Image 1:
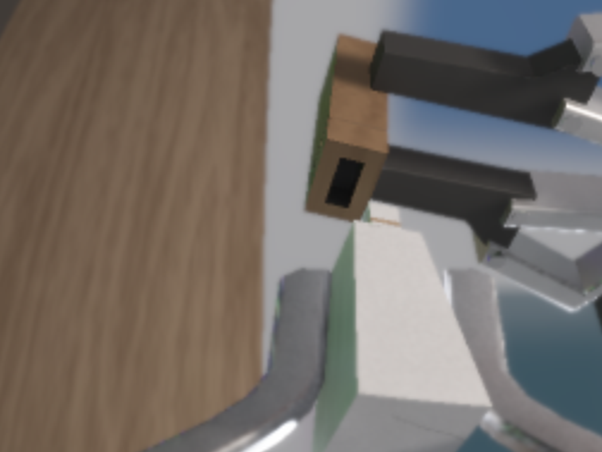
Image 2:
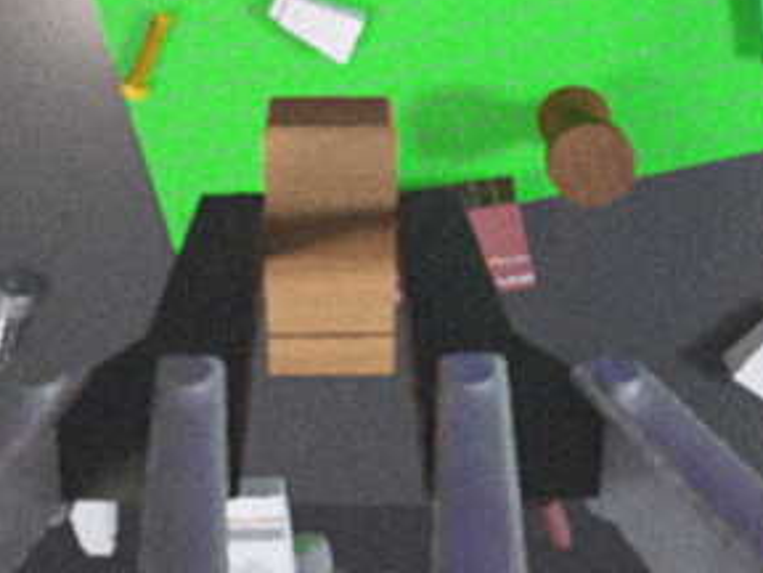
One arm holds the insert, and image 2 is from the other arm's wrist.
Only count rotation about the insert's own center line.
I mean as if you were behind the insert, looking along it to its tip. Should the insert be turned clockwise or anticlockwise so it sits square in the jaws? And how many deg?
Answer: anticlockwise, 19.6 degrees
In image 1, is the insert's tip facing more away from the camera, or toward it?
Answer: away
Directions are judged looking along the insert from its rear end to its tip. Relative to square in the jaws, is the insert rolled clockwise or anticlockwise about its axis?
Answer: clockwise
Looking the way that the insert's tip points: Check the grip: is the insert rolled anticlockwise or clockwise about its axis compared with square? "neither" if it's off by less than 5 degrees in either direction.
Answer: clockwise
